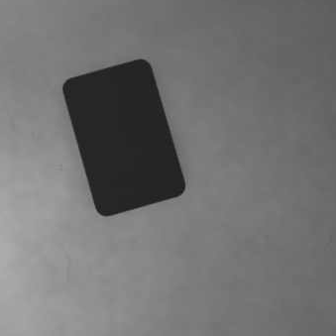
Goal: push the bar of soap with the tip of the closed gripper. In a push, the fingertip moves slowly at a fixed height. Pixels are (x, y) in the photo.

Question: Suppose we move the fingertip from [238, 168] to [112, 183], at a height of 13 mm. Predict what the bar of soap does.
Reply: It slides, and turns clockwise by about 45° (seen from above).

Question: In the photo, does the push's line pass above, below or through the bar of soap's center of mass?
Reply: Below it

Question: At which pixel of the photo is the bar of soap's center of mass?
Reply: [122, 138]

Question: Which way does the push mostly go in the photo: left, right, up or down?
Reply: left
